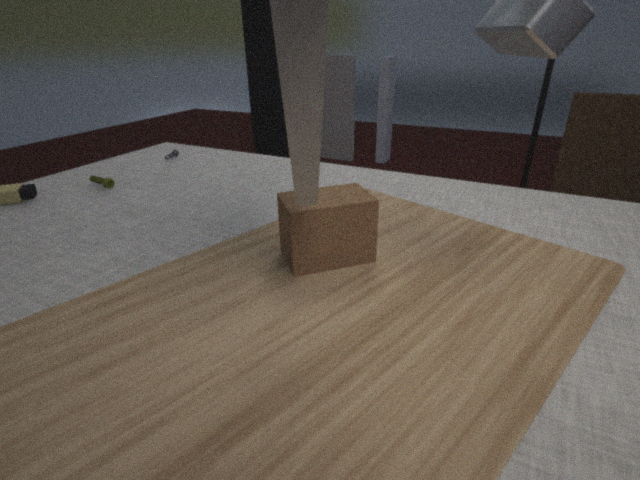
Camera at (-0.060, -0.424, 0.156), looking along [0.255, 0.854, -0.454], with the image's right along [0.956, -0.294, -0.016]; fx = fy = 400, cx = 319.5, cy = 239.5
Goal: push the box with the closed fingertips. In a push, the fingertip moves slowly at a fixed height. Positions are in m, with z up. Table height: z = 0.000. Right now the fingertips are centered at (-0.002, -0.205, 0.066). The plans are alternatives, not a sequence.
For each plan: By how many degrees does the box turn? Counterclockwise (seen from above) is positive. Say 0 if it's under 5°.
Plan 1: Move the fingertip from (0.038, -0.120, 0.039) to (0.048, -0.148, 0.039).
-21
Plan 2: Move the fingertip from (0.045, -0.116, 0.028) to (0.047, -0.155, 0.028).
-29
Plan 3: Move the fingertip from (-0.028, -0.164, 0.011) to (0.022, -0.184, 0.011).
30
